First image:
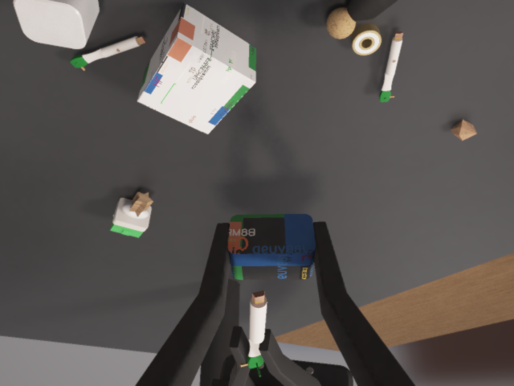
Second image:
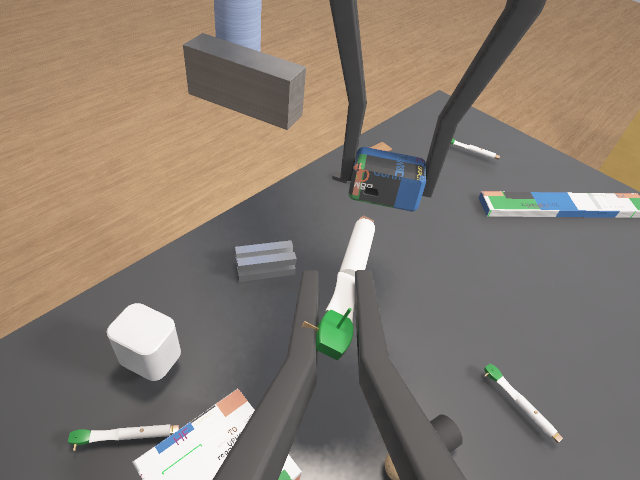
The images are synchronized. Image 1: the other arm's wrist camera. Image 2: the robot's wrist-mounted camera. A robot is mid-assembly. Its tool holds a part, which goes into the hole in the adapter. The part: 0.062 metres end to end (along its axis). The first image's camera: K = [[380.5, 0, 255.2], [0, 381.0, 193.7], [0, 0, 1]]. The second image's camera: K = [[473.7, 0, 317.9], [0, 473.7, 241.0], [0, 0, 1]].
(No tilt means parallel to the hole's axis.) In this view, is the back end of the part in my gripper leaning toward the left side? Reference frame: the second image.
Yes
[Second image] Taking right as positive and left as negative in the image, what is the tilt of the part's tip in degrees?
3°
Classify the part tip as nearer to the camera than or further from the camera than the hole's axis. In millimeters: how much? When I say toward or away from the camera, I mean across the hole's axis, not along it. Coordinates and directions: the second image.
Nearer, 2 mm
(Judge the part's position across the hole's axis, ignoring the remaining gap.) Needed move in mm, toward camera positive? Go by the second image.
-2 mm
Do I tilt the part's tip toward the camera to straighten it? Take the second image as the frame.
Yes.
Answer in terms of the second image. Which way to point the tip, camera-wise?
Toward the camera.
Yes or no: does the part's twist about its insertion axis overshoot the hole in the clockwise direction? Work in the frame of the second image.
Yes
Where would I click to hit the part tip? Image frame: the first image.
(259, 294)
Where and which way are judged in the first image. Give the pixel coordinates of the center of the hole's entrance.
(257, 257)
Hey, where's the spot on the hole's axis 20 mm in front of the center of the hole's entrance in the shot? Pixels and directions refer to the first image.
(258, 287)
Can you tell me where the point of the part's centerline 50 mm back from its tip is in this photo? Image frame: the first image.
(255, 353)
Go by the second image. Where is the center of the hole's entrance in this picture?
(371, 191)
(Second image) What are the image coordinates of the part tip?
(366, 220)
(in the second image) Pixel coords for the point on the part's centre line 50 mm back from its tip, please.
(339, 316)
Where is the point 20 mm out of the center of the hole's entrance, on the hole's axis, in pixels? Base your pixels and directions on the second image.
(366, 220)
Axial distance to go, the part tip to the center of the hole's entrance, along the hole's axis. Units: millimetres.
22 mm
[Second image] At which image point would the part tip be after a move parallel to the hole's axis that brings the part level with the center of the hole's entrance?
(372, 188)
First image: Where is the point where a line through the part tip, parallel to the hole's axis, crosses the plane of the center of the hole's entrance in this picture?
(256, 261)
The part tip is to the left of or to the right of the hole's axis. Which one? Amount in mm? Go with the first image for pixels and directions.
0 mm
